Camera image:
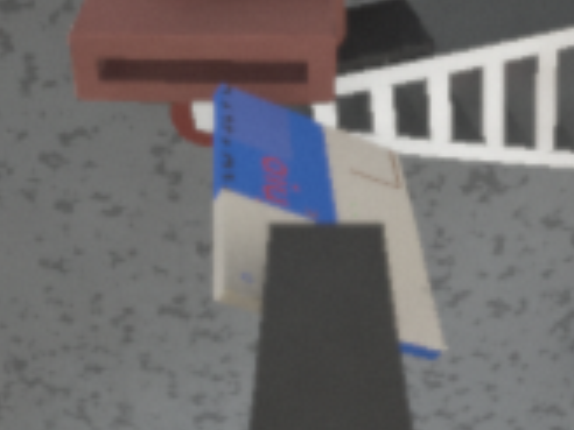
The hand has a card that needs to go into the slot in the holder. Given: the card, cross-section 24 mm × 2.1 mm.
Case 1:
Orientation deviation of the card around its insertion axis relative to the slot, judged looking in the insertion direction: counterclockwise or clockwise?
clockwise
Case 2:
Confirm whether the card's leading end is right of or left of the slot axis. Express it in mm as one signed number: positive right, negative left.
13.1
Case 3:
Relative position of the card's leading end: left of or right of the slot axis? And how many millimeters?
Right, 13.1 mm
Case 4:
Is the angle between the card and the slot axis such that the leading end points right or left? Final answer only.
Left
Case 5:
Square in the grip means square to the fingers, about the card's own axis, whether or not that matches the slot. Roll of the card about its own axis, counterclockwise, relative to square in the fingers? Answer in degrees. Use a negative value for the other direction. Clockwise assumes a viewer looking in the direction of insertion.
-29
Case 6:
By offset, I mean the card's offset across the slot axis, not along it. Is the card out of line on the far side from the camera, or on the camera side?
On the far side from the camera, 5.3 mm.
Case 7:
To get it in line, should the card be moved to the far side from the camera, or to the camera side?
To the camera side, 5.3 mm.
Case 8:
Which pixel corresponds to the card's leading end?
[307, 124]
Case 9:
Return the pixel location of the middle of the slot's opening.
[201, 71]
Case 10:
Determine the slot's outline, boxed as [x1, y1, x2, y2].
[95, 57, 308, 84]
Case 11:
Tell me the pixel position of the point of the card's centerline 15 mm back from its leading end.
[319, 209]
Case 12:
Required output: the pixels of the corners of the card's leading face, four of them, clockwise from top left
[221, 82], [396, 150], [388, 161], [213, 95]
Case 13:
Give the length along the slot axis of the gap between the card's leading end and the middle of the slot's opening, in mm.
1.3 mm
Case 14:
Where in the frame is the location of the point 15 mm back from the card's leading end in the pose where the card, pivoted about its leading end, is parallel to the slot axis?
[307, 205]
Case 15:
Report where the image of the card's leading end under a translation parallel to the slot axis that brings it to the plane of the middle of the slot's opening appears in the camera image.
[307, 118]
